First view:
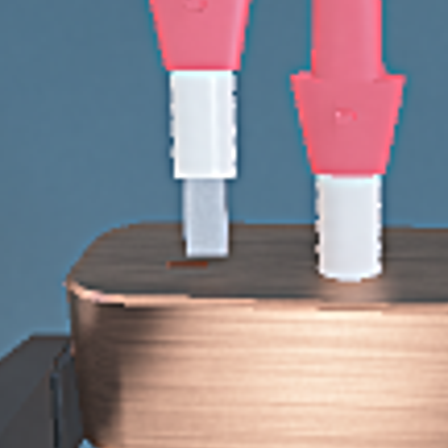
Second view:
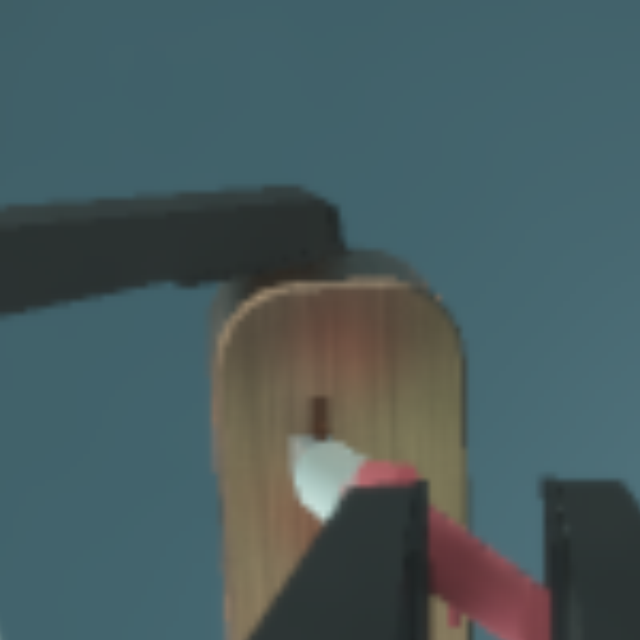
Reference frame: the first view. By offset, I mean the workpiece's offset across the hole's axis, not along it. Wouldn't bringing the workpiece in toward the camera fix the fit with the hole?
No

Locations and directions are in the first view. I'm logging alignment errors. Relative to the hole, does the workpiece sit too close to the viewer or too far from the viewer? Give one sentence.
It sits too close to the viewer.

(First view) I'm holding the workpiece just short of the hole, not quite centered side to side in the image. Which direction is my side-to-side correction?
Leftward.

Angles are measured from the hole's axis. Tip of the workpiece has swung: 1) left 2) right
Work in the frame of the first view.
1

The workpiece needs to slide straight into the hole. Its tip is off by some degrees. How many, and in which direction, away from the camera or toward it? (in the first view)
13 degrees, toward the camera.

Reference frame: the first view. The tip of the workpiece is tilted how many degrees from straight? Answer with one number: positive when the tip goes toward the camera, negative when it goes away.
+13°

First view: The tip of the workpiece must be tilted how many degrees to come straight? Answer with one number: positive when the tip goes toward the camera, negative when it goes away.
-13°
